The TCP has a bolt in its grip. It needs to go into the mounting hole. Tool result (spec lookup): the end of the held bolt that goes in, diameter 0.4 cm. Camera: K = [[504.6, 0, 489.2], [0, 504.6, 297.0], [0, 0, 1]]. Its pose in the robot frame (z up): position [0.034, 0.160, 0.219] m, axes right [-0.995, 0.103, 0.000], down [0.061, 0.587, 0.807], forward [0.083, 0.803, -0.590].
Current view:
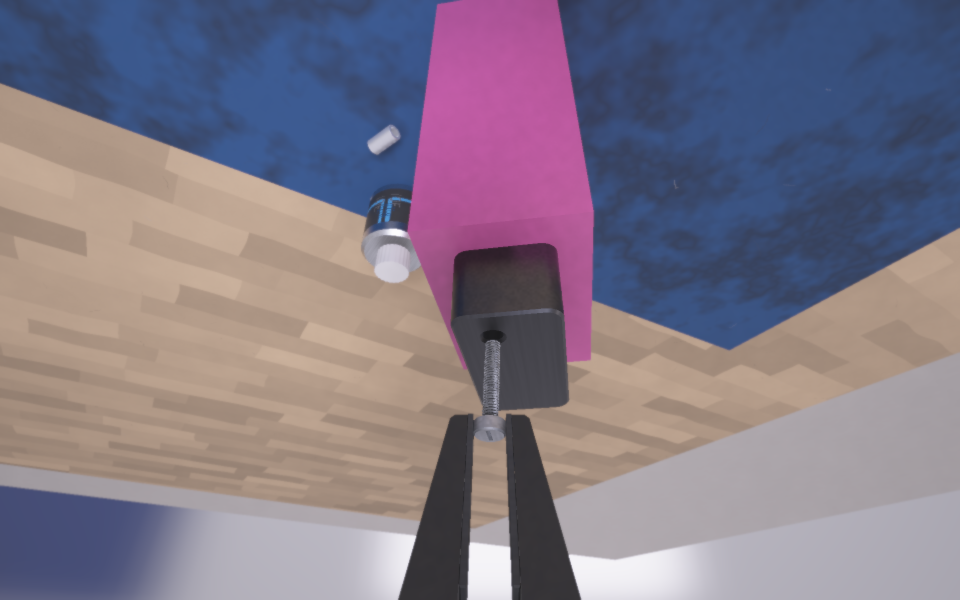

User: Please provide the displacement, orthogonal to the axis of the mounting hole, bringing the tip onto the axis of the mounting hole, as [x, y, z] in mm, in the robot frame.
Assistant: [-0.2, -1.3, 0.0]

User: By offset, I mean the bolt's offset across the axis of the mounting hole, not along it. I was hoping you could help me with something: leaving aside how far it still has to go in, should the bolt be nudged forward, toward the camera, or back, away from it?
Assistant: forward

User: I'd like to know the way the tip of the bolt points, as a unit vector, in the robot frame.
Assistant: [-0.03, 0.06, -1.00]

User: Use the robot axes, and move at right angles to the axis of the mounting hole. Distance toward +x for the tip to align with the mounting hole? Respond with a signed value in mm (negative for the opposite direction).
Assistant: -0.2

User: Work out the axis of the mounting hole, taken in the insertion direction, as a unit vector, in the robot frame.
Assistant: [0.00, 0.00, -1.00]

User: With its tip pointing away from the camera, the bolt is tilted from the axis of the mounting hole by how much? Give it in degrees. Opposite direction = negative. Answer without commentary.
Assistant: 3.5

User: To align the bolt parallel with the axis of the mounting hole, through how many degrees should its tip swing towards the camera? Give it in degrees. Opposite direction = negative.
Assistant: 3.5

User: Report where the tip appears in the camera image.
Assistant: (492, 343)

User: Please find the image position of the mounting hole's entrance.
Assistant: (492, 337)

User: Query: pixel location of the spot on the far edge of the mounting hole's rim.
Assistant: (493, 342)

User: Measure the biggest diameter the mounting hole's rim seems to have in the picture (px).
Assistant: 21 px

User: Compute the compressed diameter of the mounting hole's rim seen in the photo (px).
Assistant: 11 px

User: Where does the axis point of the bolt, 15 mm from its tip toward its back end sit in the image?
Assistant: (491, 395)

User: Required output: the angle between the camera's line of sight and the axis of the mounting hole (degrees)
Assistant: 58.4°

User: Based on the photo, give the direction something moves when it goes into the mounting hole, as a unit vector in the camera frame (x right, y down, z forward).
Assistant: [0.00, -0.81, 0.59]

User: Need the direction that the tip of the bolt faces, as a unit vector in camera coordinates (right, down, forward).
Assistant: [0.04, -0.77, 0.64]

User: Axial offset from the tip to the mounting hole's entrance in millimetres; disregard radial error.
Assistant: 1.2 mm

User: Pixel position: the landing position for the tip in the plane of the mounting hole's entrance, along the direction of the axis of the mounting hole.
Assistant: (492, 340)

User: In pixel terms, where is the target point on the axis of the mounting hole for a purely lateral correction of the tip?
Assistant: (493, 341)

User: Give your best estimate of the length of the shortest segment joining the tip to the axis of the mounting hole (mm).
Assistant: 1.3 mm
